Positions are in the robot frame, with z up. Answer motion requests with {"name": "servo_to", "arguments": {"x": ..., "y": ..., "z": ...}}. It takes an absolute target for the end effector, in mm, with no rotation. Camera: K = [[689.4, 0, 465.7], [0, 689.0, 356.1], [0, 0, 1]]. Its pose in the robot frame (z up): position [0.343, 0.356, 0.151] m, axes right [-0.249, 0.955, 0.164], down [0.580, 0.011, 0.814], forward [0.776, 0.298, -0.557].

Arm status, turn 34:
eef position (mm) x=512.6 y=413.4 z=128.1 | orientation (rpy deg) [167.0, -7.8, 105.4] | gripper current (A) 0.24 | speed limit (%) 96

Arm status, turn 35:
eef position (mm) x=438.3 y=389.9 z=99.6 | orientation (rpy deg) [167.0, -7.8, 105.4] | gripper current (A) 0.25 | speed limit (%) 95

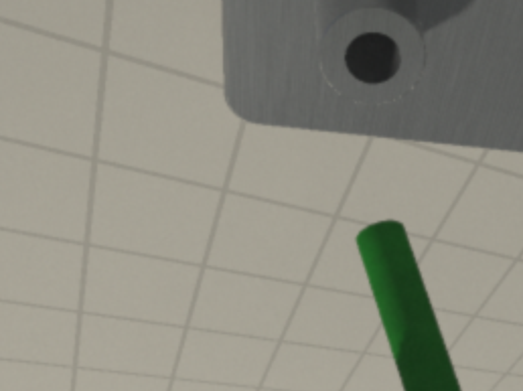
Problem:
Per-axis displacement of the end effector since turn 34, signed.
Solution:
x=-74.3 y=-23.5 z=-28.5
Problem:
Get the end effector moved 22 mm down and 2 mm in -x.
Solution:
{"name": "servo_to", "arguments": {"x": 436.3, "y": 389.9, "z": 77.6}}
